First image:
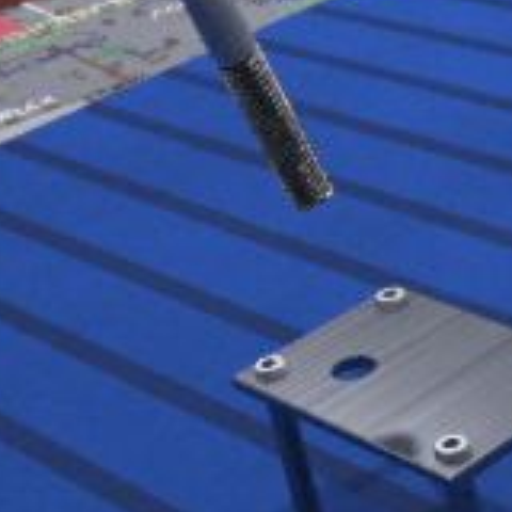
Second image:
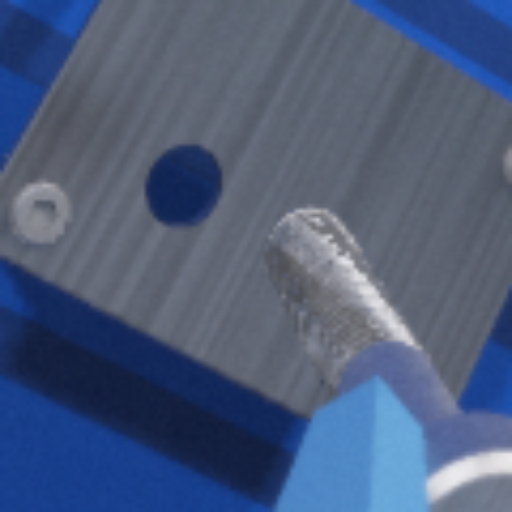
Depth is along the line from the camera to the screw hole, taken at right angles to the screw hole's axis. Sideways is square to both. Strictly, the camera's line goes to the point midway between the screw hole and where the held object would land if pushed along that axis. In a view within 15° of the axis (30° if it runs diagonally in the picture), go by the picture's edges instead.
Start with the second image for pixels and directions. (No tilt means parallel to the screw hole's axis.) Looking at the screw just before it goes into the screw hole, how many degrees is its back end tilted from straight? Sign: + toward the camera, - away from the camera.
+5°

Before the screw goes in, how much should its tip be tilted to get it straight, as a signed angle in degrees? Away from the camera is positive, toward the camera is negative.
-5°

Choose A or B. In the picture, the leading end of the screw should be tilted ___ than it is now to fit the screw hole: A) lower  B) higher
A

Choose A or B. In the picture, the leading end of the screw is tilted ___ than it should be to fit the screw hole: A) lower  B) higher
B
